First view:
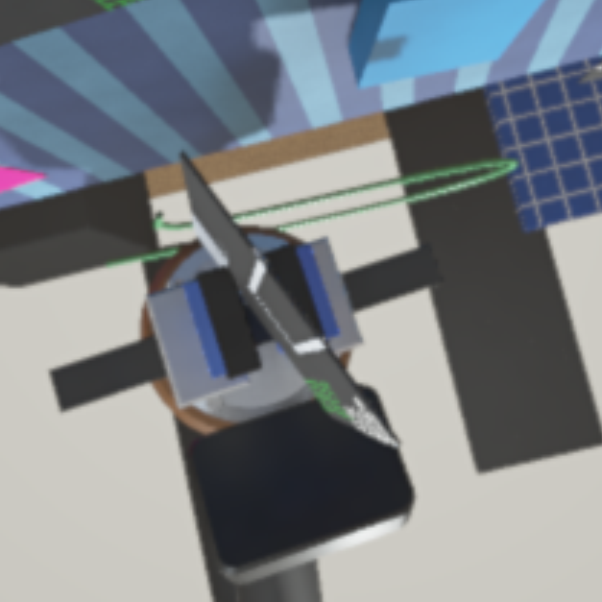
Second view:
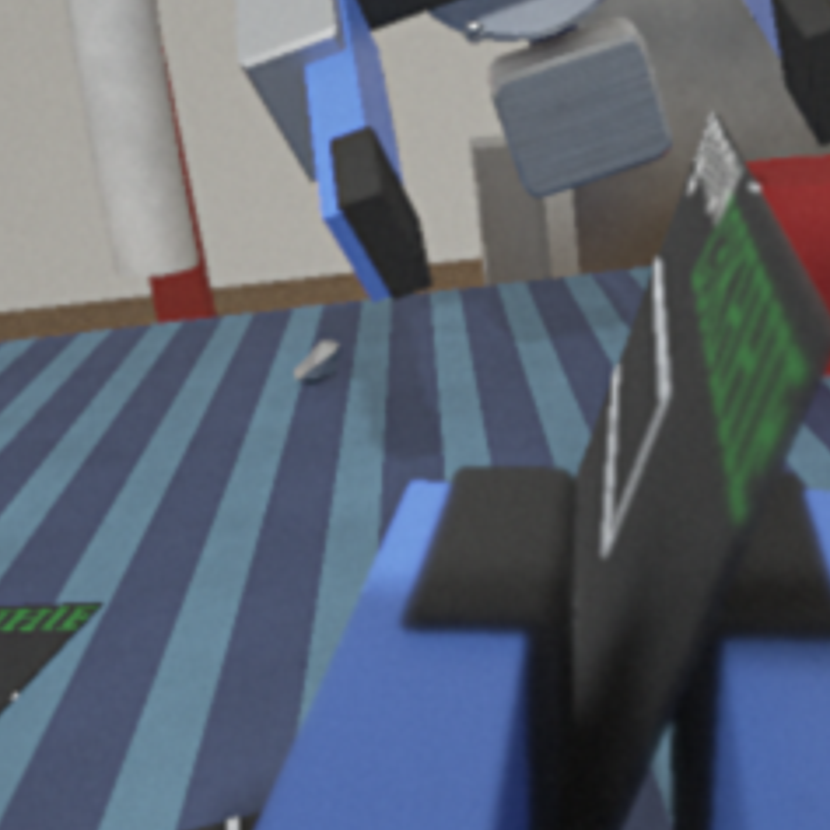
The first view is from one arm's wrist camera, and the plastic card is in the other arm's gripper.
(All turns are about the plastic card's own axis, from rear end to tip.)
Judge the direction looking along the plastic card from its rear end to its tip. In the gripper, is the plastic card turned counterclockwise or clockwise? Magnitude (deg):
clockwise, 19°
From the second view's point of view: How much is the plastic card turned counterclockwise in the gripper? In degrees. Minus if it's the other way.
-19
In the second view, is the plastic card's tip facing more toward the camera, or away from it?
away
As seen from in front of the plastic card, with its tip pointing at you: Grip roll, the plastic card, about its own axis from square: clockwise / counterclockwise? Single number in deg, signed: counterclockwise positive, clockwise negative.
19
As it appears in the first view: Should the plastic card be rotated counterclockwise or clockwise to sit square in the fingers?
clockwise
